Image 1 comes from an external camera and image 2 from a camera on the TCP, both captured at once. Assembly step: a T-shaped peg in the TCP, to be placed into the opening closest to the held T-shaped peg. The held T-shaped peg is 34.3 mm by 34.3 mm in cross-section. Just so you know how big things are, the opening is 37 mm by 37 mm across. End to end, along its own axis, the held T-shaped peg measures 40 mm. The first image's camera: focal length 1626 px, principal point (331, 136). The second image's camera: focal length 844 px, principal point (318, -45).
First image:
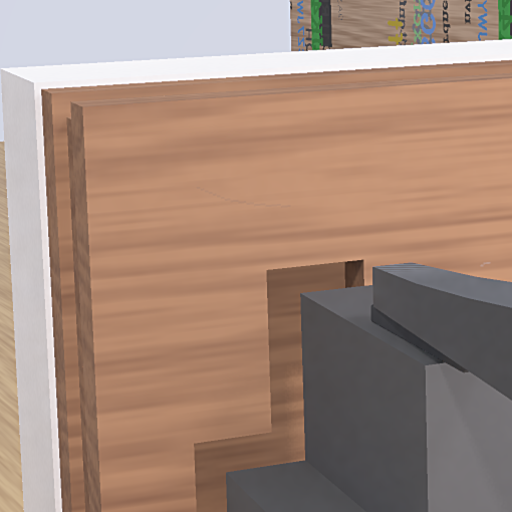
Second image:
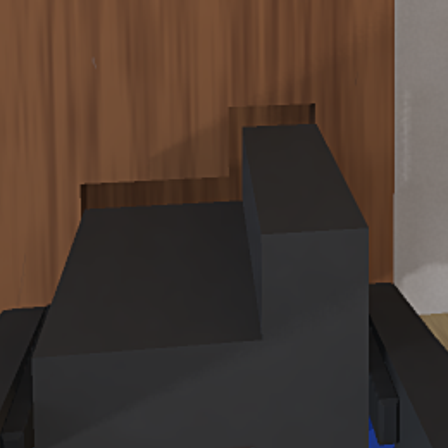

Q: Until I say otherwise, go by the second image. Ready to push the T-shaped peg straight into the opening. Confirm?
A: Yes. It's lined up and straight, so guide it straight in.
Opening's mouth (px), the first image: (319, 393)
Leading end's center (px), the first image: (344, 412)
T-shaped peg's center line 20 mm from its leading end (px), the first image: (404, 455)
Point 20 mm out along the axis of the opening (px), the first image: (374, 434)
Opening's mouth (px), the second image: (200, 222)
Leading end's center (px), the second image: (203, 240)
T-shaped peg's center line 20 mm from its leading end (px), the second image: (204, 306)
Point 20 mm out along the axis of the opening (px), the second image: (201, 279)
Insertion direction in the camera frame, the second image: [-0.14, -0.08, 0.99]
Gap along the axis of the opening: 8 mm
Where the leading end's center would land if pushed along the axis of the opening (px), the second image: (203, 219)
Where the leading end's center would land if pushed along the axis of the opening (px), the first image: (322, 395)
